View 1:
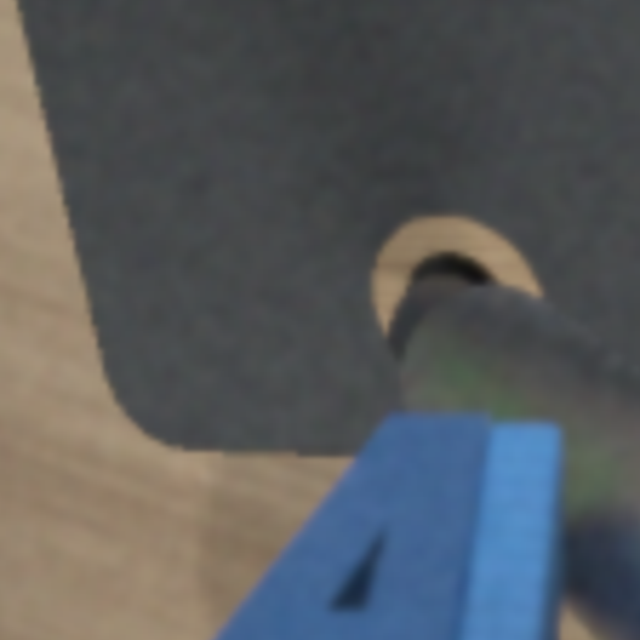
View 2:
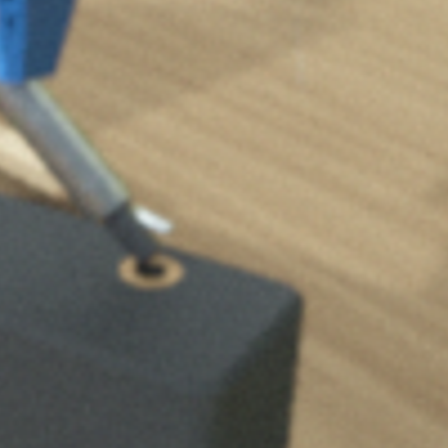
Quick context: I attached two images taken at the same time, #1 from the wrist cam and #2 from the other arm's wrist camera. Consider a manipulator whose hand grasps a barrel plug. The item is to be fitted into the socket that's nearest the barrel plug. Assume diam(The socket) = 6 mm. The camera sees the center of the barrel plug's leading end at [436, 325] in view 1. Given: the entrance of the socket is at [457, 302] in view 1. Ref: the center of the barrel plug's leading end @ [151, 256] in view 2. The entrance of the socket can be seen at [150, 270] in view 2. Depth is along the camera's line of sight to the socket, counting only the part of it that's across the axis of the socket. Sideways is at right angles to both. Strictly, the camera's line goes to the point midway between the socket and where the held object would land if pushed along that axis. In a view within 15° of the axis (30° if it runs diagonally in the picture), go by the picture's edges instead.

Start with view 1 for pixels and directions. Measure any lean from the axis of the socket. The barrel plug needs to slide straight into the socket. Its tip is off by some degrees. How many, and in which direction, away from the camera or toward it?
38 degrees, away from the camera.

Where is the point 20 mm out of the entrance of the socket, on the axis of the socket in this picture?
[274, 503]

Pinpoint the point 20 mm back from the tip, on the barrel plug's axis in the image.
[541, 421]

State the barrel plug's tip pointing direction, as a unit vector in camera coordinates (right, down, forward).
[-0.31, 0.00, 0.95]

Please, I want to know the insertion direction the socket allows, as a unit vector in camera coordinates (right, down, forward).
[0.34, -0.26, 0.90]

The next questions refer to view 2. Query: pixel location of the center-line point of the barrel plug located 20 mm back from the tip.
[75, 163]

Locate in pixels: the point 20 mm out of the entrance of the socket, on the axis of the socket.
[155, 163]

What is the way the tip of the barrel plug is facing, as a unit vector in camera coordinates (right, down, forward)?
[0.63, 0.73, 0.26]

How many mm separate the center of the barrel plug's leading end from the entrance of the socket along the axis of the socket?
2.7 mm

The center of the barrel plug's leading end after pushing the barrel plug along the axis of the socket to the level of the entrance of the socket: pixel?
[150, 270]

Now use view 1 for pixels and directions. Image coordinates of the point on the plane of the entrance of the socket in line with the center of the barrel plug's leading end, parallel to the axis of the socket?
[457, 302]

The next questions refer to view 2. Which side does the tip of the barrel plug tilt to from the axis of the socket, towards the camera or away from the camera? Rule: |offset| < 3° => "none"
towards
